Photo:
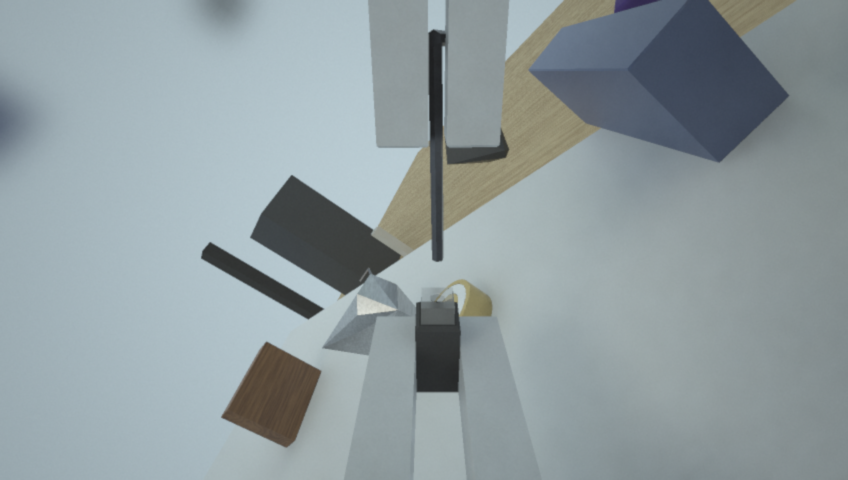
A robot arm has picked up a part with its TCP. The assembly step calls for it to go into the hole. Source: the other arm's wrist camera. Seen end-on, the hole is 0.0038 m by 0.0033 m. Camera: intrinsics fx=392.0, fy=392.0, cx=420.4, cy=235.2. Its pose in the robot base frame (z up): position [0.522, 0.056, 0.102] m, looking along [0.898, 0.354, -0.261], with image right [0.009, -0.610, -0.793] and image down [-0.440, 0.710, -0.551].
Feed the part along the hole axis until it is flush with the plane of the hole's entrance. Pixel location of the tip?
[437, 273]

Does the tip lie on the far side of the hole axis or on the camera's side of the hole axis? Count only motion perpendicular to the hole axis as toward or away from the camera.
Far side

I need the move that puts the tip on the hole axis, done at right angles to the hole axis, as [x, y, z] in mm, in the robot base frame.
[-10.8, 0.4, 0.1]

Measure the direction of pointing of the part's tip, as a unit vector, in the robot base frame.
[0.00, 0.77, -0.63]

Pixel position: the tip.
[437, 259]

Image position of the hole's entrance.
[437, 297]

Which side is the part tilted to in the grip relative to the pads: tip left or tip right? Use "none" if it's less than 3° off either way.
none

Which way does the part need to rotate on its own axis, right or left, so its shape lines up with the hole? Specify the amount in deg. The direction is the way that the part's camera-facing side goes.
Unclear from this view: probably between 7° left and 23° right. A closer look or another angle would help.

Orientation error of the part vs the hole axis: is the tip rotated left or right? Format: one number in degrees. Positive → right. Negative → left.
1

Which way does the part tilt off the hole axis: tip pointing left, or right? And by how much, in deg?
Right, 1°

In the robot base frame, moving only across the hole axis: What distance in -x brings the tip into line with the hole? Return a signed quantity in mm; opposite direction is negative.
10.8

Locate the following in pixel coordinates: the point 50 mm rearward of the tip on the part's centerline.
[435, 52]

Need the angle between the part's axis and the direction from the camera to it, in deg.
61°

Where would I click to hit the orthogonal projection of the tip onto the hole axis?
[437, 282]

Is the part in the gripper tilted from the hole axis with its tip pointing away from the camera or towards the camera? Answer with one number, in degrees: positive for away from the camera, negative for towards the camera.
-1
